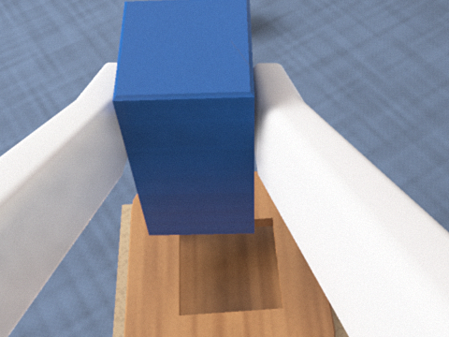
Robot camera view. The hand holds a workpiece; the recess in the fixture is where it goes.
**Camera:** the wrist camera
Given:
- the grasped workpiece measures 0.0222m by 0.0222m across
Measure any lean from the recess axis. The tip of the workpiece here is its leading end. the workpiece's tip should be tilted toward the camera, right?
yes

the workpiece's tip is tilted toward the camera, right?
no

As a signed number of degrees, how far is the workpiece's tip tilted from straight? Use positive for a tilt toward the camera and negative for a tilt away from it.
-5.1°

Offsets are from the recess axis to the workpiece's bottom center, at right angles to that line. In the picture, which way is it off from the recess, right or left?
left

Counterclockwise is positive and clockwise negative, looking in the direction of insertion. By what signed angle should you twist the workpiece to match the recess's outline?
+2.5°

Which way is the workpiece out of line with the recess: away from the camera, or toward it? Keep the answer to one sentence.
It is out of line away from the camera.

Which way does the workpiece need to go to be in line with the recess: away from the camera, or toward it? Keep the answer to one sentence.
It needs to go toward the camera.
